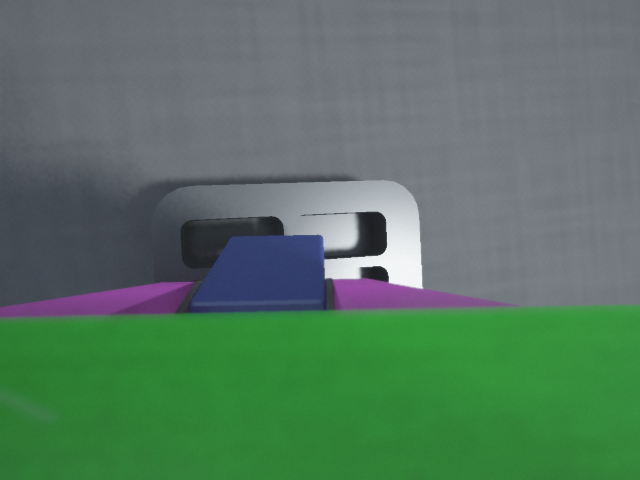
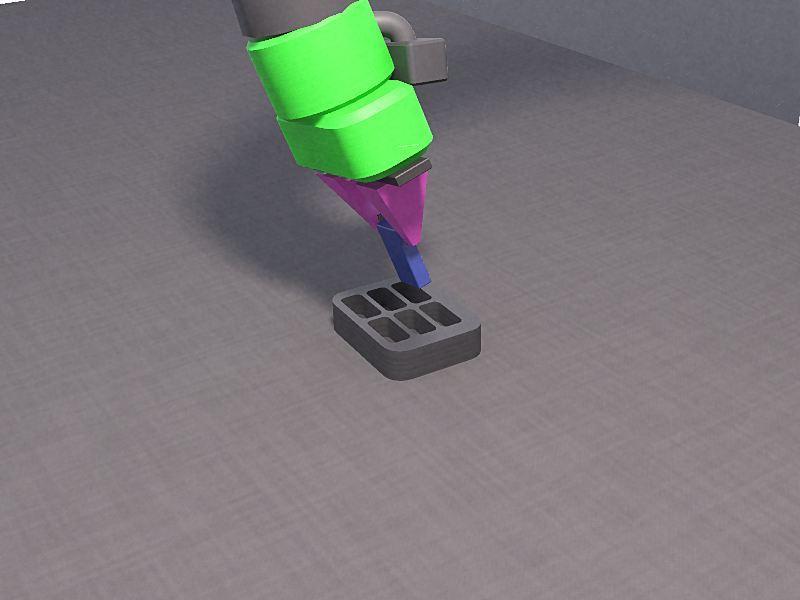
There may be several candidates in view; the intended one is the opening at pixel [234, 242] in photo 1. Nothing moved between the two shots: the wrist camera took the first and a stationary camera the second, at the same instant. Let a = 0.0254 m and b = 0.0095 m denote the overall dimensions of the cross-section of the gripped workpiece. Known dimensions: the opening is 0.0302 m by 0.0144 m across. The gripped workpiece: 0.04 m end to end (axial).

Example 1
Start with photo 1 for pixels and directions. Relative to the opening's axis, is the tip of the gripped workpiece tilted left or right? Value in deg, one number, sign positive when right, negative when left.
12

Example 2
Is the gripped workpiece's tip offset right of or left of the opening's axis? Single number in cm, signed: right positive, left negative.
1.14

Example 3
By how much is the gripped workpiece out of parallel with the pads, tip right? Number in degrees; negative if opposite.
0

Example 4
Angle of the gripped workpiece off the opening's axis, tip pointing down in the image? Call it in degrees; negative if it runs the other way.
-17

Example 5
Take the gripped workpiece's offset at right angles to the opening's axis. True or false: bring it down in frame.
False

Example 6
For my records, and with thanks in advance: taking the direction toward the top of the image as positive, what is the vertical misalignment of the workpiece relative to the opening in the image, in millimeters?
-2.3 mm
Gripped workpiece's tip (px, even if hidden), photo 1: (277, 251)
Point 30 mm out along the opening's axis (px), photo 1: (237, 245)
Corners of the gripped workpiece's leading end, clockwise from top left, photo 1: (231, 237), (321, 235), (321, 264), (234, 266)
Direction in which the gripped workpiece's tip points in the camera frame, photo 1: [-0.01, -0.31, 0.95]
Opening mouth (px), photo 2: (411, 291)
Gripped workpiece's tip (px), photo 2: (416, 281)
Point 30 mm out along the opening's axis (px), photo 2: (410, 247)
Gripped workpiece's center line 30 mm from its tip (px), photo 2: (397, 238)
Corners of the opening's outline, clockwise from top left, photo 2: (388, 285), (408, 279), (433, 298), (413, 304)
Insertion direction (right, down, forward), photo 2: [0.02, 0.88, 0.47]
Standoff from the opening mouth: 1.28 cm
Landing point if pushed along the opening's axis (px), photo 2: (416, 300)
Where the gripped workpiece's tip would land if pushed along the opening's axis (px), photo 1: (272, 249)

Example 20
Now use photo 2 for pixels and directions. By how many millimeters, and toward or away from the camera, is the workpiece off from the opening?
11.2 mm toward the camera.
